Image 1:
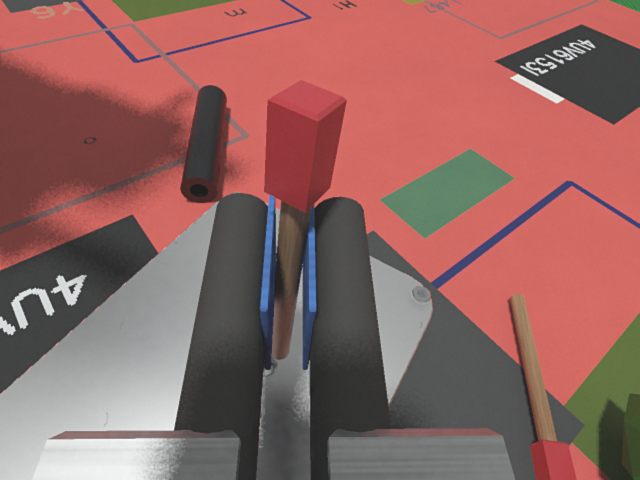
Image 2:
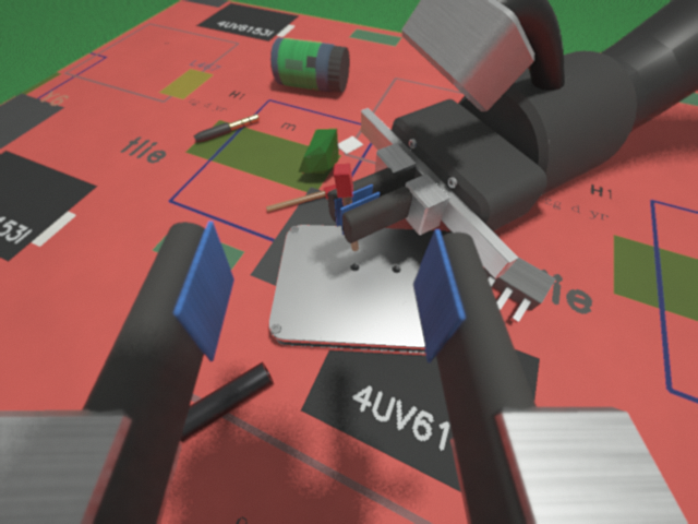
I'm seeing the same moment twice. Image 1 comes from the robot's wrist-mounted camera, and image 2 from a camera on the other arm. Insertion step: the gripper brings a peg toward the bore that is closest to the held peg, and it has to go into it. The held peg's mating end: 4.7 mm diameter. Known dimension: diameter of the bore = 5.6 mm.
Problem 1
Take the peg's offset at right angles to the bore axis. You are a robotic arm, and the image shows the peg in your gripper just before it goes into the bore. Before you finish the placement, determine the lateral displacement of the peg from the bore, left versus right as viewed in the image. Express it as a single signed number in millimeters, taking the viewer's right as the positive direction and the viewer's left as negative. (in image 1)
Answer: +3.6 mm

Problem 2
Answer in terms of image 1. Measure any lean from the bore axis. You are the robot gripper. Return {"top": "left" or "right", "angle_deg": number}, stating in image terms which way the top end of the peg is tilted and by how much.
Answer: {"top": "right", "angle_deg": 4}

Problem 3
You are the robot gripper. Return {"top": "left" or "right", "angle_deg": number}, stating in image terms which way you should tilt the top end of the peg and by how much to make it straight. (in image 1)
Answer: {"top": "left", "angle_deg": 4}

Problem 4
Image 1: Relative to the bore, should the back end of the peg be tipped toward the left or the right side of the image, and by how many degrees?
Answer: Toward the left side, 4 degrees

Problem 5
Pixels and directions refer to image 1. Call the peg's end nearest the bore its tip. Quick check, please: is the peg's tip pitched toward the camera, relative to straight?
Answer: Yes

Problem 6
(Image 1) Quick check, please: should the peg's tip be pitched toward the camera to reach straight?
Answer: No

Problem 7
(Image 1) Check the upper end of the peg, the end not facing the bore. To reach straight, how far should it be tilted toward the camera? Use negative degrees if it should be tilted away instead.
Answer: 5°

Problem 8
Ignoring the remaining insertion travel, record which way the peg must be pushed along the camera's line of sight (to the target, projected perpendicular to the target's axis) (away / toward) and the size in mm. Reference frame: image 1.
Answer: Away, 2.8 mm

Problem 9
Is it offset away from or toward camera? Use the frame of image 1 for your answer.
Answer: Toward
